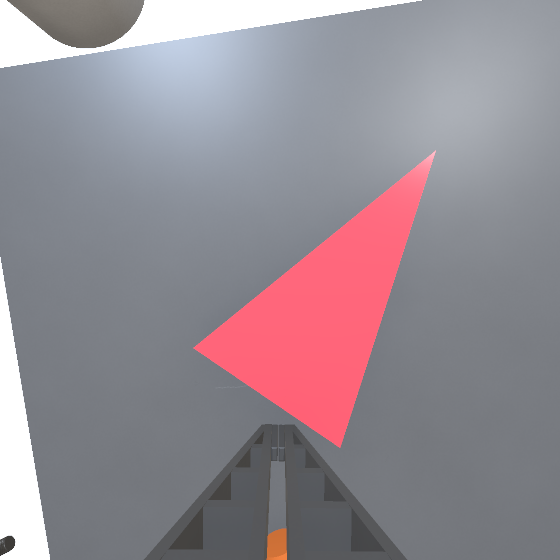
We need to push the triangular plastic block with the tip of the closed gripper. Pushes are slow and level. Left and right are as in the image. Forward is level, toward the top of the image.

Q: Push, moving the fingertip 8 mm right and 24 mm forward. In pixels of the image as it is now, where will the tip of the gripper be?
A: (297, 372)

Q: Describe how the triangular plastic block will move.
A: It slides along with almost no turn.

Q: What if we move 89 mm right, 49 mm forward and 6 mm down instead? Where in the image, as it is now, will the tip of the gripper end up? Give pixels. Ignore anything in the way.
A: (488, 310)

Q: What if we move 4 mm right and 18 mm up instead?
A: (287, 450)
